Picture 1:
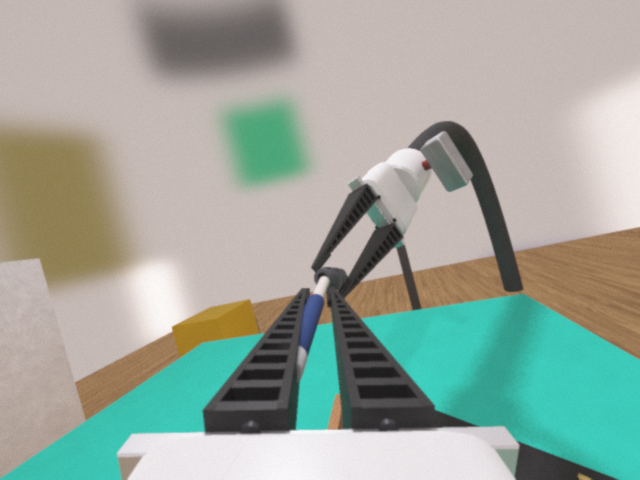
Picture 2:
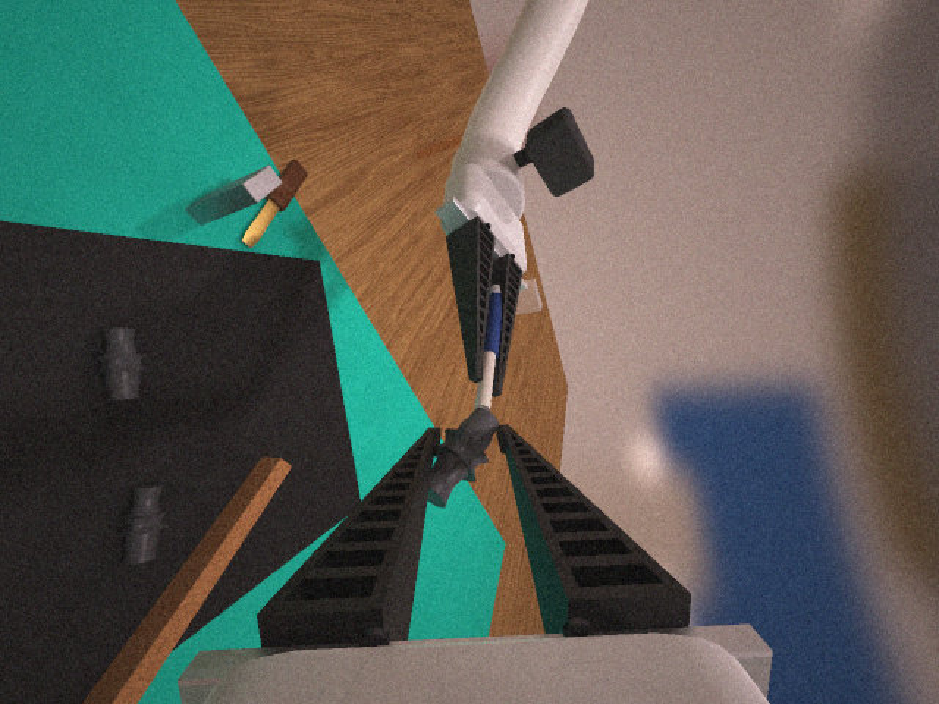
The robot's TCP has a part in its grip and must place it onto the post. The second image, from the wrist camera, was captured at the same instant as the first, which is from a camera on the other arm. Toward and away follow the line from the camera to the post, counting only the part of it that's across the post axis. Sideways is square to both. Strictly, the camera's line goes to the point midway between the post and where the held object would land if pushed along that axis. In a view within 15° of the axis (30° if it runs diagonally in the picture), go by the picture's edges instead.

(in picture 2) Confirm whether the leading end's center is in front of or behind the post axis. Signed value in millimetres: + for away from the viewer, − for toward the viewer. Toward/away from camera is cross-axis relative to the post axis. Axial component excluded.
1
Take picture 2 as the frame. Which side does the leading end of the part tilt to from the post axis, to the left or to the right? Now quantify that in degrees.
26° right
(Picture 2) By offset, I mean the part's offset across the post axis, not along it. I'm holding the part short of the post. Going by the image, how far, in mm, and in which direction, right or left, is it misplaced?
3 mm, right
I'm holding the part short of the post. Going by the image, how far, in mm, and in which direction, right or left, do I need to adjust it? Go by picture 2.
3 mm, left
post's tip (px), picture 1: (324, 281)
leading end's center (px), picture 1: (322, 277)
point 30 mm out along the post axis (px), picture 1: (328, 270)
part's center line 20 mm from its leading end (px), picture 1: (330, 278)
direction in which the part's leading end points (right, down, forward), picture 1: [-0.40, -0.19, -0.90]
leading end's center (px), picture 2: (486, 418)
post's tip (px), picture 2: (482, 409)
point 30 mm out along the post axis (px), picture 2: (475, 460)
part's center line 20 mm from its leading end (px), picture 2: (465, 446)
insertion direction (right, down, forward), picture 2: [0.13, -0.71, 0.70]
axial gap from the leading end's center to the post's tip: 5 mm
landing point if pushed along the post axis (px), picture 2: (487, 411)
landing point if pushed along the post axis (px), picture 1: (321, 279)
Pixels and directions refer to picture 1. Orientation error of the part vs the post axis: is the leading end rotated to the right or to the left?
left
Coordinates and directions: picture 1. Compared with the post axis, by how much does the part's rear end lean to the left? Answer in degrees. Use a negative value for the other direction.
-22
